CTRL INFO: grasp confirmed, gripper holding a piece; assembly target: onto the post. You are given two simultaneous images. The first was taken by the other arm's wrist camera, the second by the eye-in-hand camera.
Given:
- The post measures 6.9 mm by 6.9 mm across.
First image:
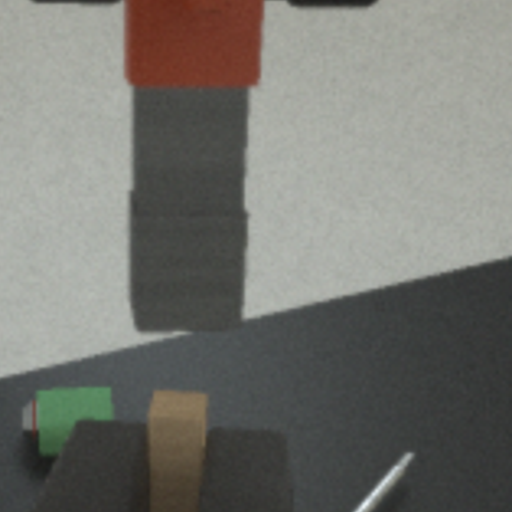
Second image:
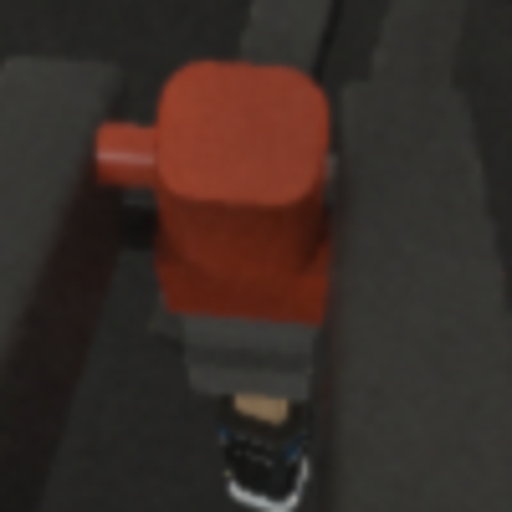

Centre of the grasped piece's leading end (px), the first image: [183, 312]
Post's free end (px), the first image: [178, 404]
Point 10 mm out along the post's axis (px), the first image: [180, 330]
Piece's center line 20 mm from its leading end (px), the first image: [187, 149]
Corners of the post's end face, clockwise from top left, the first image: [154, 390], [207, 393], [204, 419], [148, 416]
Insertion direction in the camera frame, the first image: [-0.02, 0.93, 0.38]
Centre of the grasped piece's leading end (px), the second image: [254, 336]
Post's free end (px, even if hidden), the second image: [262, 334]
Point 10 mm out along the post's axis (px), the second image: [261, 314]
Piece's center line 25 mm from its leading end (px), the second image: [249, 274]
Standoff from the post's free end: 11 mm
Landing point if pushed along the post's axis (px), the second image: [255, 358]
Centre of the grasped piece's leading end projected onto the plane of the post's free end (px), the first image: [180, 394]

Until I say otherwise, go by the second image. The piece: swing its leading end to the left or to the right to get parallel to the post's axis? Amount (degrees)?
0°

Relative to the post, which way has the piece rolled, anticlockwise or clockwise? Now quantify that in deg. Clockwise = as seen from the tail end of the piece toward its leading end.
12° anticlockwise

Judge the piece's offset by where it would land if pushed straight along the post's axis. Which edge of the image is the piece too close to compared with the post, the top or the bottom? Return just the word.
bottom

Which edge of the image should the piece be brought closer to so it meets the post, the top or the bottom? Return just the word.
top
